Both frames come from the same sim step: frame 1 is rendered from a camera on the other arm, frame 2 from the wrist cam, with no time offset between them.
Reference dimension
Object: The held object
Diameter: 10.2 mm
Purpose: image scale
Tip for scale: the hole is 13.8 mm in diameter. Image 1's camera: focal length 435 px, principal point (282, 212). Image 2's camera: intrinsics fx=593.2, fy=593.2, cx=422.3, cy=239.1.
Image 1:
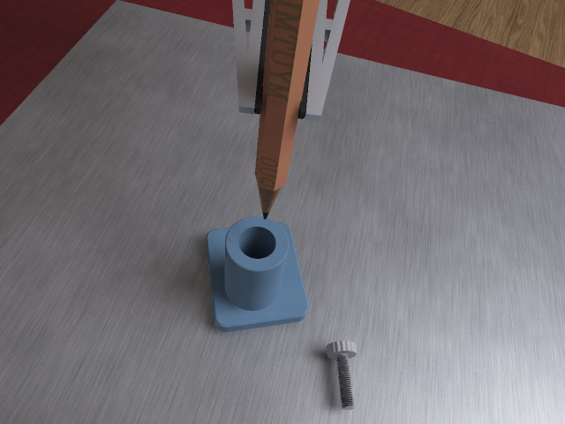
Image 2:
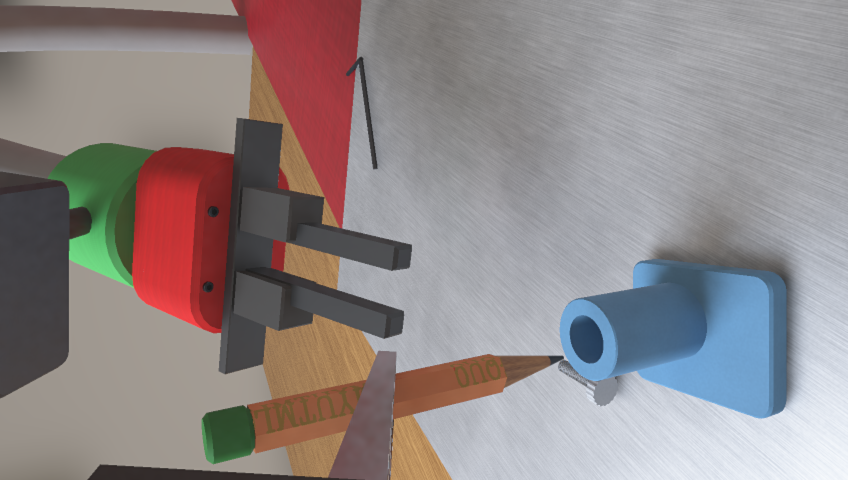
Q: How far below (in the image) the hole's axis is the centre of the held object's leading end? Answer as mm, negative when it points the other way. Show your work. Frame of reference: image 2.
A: Leading end at (562, 357), hole at (586, 339)
Gap along the axis ≈ 10.9 mm
Pushed straight in, it lands at (593, 350)
Its miss has a component of 12.4 px down in the image
Scale that way ≈ 3.67 px/mm
Offset = 12.4 / 3.67 = 3.4 mm
Final answer: 3.4
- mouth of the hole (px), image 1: (257, 242)
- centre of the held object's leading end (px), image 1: (265, 218)
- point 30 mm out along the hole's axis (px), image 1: (263, 191)
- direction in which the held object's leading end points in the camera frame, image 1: [-0.11, 0.58, 0.81]
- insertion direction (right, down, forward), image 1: [-0.11, 0.58, 0.81]
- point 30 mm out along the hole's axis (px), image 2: (497, 358)
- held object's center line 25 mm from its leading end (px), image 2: (484, 375)
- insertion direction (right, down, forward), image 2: [0.89, -0.09, 0.45]
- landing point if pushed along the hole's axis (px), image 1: (262, 234)
